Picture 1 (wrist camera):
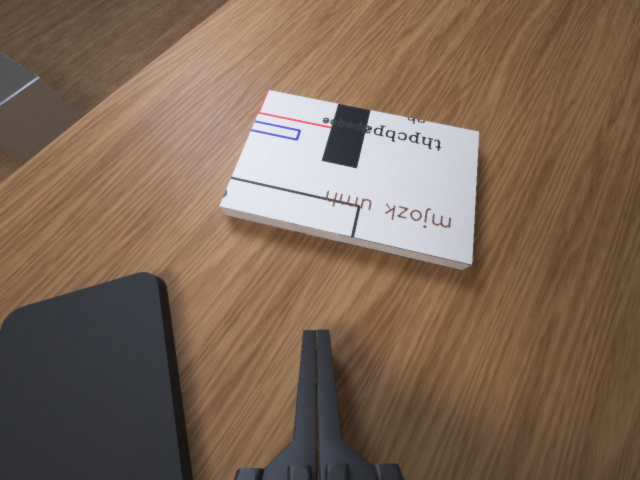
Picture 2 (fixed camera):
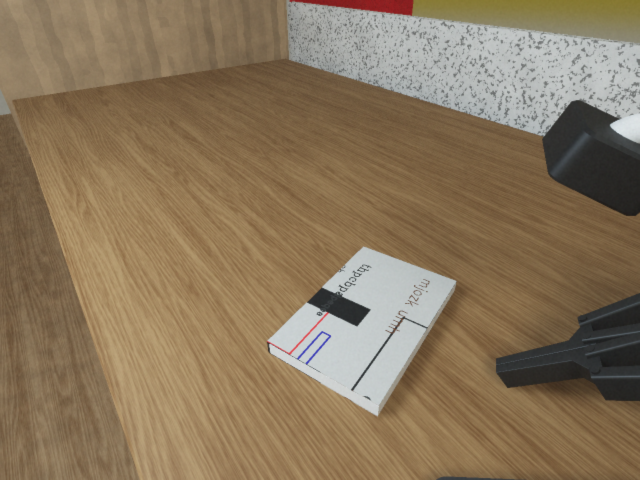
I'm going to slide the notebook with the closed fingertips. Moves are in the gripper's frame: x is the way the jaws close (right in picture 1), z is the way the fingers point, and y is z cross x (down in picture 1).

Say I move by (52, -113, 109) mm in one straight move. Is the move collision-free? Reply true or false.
false

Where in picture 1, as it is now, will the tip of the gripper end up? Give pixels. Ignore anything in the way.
(396, 69)
